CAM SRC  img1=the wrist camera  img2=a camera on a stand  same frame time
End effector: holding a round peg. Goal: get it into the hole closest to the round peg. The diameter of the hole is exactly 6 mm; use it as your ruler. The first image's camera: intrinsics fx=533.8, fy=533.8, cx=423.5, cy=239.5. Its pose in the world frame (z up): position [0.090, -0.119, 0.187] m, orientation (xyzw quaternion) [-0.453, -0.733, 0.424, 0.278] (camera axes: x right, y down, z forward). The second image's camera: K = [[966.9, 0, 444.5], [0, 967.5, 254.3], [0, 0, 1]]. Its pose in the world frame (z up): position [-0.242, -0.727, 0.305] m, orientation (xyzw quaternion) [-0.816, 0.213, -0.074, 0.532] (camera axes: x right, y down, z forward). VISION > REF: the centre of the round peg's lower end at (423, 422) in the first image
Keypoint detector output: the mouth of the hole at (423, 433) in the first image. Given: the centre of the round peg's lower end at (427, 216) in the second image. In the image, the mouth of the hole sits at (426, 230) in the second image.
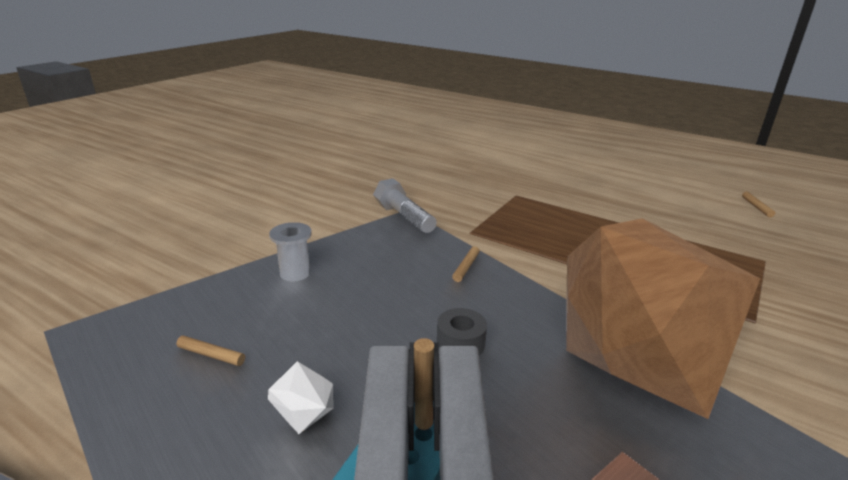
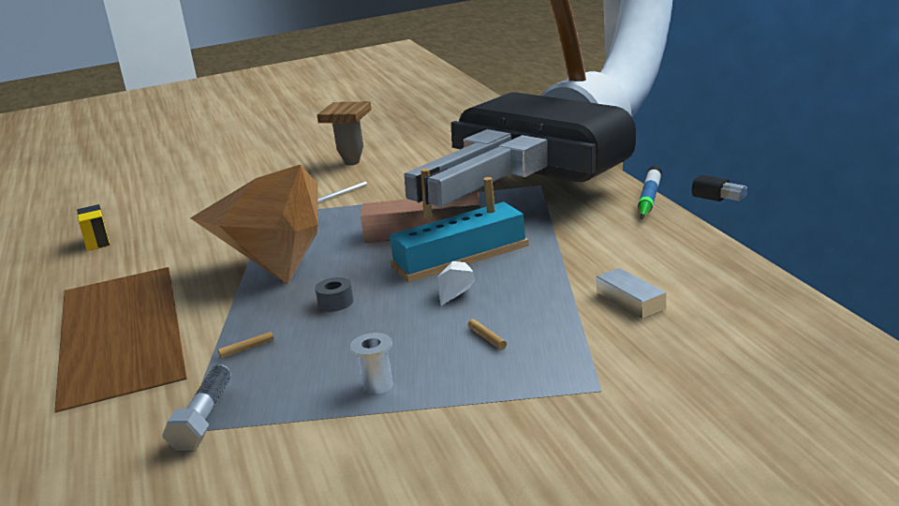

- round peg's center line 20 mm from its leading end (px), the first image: (423, 377)
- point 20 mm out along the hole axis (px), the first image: (424, 389)
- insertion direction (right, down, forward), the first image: [-0.02, 0.87, 0.49]
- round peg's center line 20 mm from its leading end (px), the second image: (426, 188)
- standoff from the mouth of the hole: 9 mm
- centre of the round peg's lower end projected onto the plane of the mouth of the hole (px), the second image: (429, 228)
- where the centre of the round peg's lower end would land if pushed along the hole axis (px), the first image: (423, 440)
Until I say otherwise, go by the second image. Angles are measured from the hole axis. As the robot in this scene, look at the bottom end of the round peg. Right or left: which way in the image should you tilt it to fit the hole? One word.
right
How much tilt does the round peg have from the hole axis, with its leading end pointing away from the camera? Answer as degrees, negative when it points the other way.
-2
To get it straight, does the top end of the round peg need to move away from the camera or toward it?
Toward
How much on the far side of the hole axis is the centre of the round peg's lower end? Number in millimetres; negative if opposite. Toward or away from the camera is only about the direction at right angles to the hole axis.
2
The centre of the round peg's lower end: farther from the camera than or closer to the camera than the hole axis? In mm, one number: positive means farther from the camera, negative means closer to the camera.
2
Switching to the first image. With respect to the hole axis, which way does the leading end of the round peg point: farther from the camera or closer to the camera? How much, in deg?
4° farther
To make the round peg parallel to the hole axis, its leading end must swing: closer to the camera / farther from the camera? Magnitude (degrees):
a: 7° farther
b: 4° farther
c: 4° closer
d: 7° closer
c
